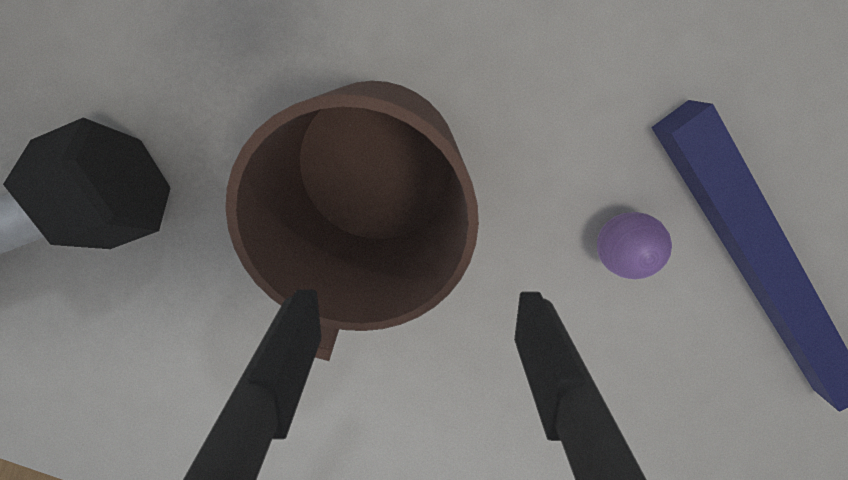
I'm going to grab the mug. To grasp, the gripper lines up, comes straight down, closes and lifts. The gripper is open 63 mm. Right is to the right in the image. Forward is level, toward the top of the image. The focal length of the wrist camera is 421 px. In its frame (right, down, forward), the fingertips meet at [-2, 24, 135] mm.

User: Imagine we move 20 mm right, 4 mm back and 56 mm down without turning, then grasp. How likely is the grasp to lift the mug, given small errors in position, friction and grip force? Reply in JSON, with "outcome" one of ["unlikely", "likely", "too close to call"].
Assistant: {"outcome": "too close to call"}

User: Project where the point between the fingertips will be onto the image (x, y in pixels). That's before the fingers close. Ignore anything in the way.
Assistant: [464, 251]

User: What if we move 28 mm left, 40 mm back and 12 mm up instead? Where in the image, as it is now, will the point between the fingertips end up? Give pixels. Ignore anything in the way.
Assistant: [335, 438]

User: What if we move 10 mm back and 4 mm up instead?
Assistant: [418, 350]

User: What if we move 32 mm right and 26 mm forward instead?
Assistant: [524, 240]

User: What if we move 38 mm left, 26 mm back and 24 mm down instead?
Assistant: [322, 337]

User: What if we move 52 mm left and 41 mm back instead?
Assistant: [272, 412]

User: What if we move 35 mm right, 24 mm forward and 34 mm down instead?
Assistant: [511, 210]

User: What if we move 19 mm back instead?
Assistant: [418, 364]

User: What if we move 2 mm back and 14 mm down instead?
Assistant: [418, 298]
